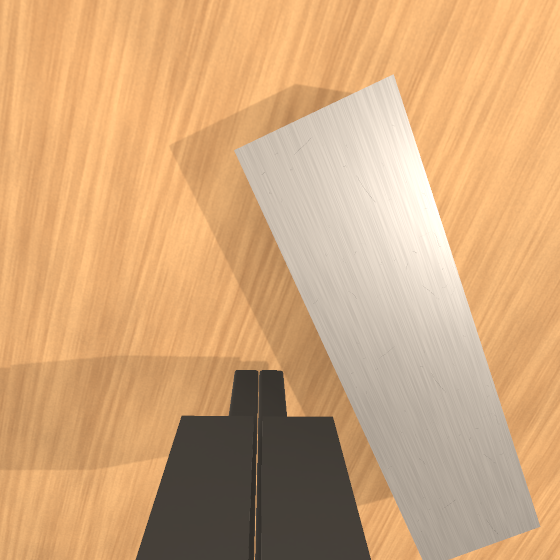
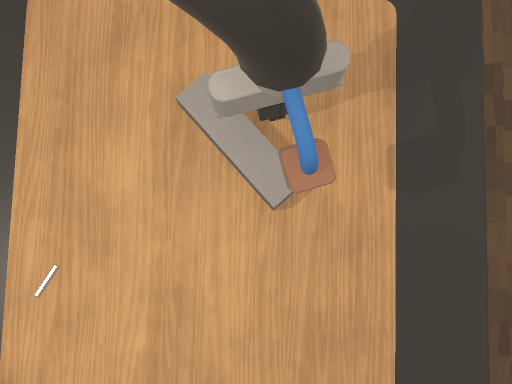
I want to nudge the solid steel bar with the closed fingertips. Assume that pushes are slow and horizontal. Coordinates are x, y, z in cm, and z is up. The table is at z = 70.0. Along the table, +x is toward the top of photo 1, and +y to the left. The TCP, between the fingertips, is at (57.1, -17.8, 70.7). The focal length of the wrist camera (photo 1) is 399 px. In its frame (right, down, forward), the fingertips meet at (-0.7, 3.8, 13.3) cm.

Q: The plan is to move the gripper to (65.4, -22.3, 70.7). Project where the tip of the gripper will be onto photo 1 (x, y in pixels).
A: (415, 126)

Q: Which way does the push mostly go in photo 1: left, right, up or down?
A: up

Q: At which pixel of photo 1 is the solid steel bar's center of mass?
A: (396, 346)

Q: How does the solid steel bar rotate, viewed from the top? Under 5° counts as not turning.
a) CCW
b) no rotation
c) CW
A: c

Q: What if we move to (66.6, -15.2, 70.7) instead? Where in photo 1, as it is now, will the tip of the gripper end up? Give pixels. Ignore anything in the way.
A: (151, 78)
